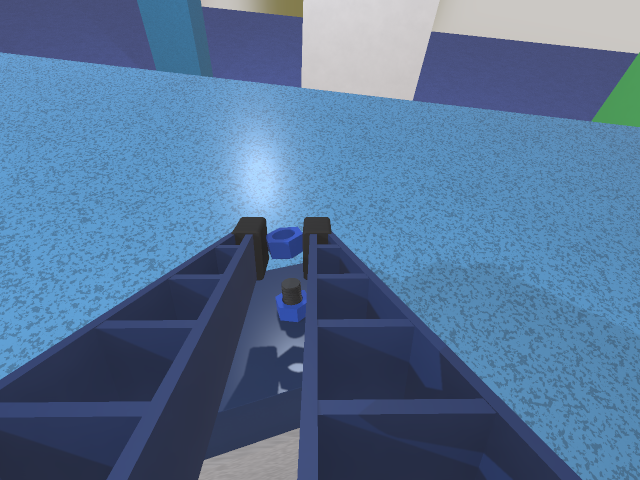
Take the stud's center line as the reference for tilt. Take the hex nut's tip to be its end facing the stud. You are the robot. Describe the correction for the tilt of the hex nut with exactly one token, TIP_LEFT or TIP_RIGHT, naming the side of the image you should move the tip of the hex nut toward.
TIP_LEFT
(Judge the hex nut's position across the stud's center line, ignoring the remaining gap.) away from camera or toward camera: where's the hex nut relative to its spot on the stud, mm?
toward camera, 1.5 mm
